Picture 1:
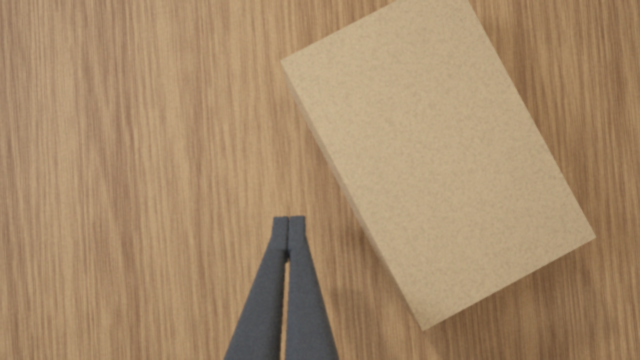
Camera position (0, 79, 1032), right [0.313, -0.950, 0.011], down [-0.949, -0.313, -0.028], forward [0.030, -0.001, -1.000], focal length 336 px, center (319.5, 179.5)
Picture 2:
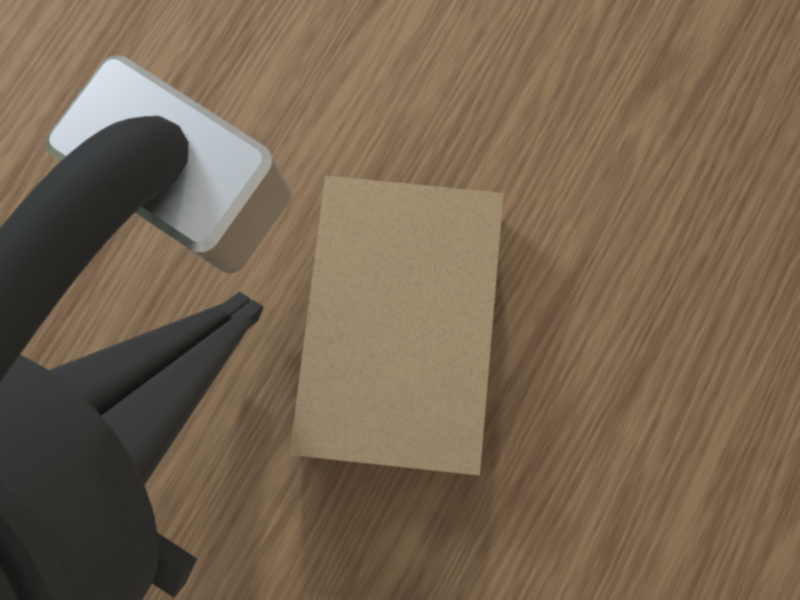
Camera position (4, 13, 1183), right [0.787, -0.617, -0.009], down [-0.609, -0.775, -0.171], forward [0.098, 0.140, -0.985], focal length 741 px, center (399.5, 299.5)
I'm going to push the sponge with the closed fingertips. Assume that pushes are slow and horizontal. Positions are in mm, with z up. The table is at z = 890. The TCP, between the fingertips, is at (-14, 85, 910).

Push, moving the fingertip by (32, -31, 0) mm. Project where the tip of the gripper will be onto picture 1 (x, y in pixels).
(399, 164)

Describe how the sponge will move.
It slides along with almost no turn.

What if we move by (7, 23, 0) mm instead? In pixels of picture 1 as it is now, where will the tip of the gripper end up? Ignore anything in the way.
(235, 184)

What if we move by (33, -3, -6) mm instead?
(324, 142)

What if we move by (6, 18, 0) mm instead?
(247, 190)
